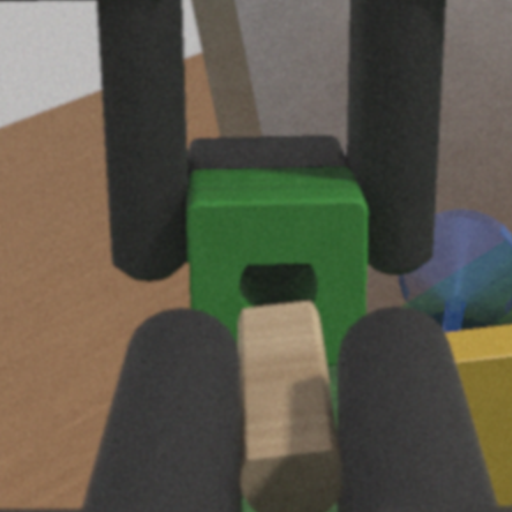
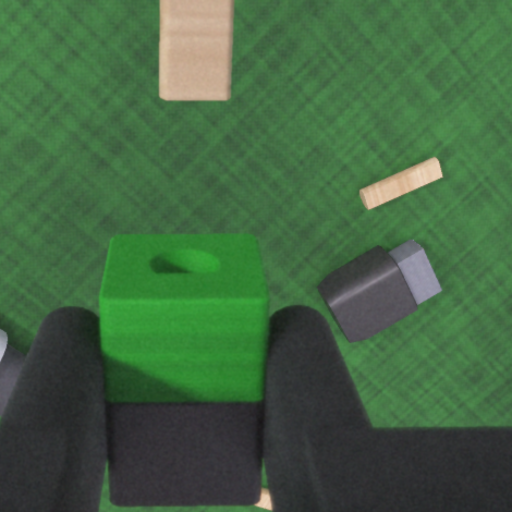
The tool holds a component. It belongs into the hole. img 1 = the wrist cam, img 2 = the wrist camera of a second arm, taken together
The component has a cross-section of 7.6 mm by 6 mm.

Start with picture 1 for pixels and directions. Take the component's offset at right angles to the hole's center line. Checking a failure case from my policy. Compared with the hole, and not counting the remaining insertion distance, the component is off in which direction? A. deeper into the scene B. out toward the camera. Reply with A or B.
B
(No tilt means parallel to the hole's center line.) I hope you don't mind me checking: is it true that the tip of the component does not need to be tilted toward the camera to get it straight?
Yes
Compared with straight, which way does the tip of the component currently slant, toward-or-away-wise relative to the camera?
Toward the camera
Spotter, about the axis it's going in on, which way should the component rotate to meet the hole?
Clockwise
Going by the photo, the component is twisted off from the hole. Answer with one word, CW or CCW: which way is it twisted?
CCW
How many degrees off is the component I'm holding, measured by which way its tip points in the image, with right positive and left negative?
2°
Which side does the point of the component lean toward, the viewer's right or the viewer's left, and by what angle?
The viewer's right, 2°
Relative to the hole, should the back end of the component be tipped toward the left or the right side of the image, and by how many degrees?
Toward the right side, 2 degrees
